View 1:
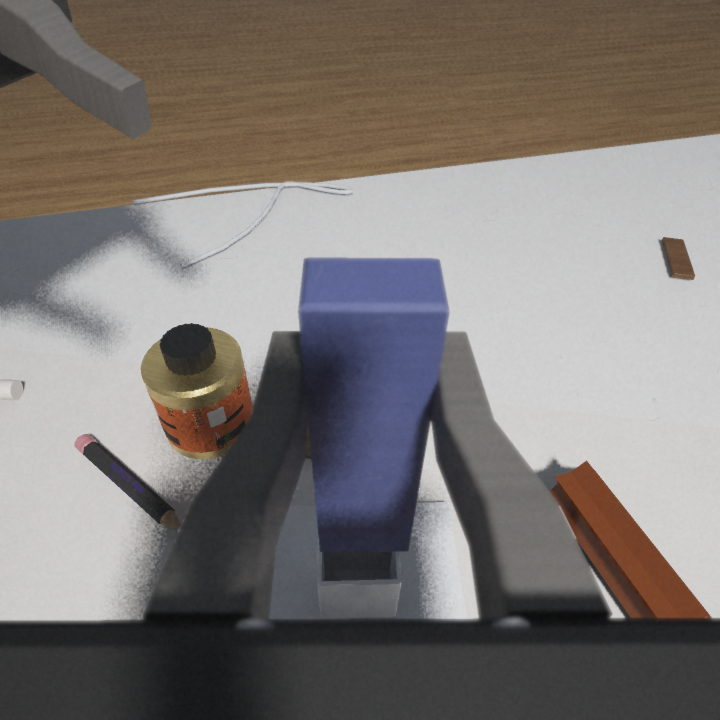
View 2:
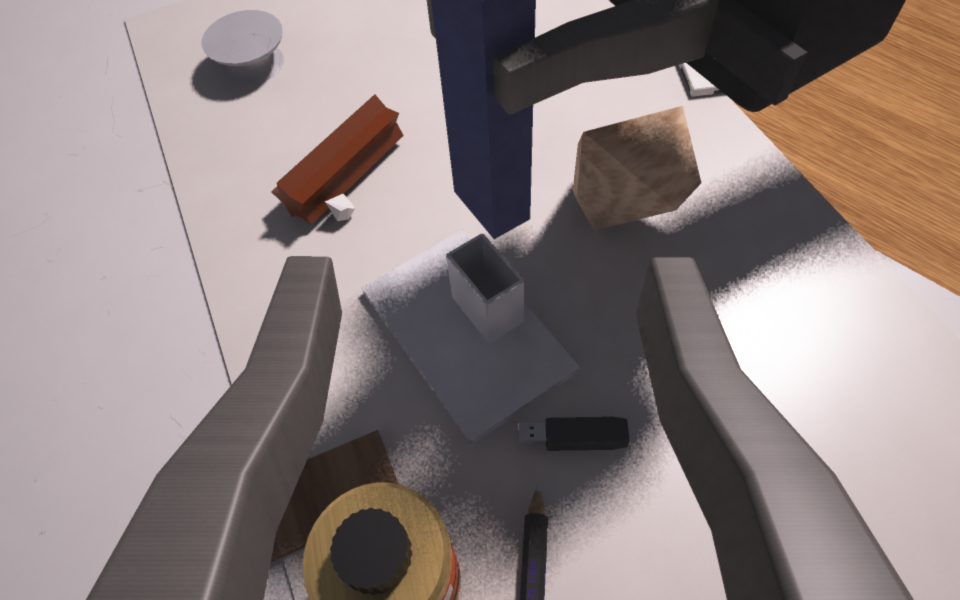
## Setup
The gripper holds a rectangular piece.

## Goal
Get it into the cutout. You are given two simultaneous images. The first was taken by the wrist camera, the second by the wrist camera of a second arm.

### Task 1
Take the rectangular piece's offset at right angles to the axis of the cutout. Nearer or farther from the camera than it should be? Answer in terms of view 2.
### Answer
farther
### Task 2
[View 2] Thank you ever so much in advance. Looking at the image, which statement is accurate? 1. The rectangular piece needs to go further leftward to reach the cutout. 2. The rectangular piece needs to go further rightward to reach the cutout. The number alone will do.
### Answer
1
